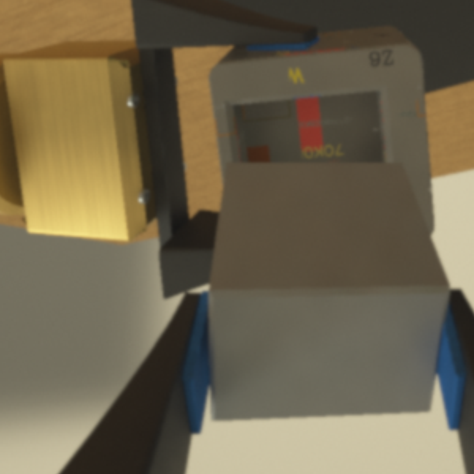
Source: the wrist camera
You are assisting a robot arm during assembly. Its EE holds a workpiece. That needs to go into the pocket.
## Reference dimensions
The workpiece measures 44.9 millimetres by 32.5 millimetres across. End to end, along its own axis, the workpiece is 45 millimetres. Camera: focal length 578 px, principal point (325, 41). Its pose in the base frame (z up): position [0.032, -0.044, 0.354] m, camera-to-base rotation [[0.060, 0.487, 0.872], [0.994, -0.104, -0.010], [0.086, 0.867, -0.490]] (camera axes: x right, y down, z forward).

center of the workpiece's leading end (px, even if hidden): (312, 213)
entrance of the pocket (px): (311, 151)
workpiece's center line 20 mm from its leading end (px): (317, 266)
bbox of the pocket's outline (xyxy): [231, 91, 389, 209]
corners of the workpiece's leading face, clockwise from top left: (230, 163), (397, 163), (386, 259), (230, 262)
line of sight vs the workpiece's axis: 36°
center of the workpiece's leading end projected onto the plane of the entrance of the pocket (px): (313, 176)
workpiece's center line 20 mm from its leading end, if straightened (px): (310, 251)
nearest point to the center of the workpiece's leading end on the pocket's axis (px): (310, 184)
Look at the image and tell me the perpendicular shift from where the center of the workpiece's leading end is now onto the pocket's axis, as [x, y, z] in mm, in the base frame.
[-5.1, 0.3, -6.6]
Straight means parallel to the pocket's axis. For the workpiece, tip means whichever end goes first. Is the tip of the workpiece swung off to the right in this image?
No.
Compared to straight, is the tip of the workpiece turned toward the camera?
Yes
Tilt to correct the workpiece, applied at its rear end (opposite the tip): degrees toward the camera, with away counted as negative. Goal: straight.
11°
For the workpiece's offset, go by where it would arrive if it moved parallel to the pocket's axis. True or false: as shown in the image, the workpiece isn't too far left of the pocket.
True
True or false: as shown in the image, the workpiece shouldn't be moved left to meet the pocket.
False
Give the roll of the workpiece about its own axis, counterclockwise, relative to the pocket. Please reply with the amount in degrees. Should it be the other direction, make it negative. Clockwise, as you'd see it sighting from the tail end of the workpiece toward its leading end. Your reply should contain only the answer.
-8
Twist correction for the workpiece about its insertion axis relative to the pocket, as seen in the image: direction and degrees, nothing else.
counterclockwise 8°
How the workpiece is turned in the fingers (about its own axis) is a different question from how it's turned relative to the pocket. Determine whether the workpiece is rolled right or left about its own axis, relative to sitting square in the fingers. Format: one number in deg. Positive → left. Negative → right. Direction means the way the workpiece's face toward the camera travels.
-4
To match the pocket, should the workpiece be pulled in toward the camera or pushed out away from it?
Pulled in
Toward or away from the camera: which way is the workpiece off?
Away from the camera
